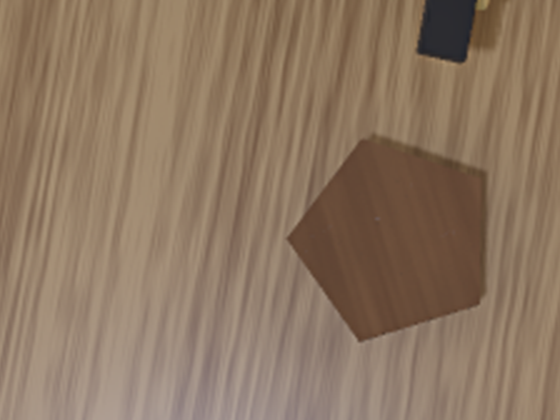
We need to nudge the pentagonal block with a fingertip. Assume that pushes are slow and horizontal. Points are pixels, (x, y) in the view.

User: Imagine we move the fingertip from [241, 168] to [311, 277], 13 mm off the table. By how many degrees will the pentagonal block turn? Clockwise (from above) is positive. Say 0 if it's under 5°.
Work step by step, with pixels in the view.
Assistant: In the view, it goes mostly down.
The center of mass is at [393, 242].
The push's line passes left of the center of mass.
Pushing down, left of the center of mass, turns it counterclockwise.
Answer: -37
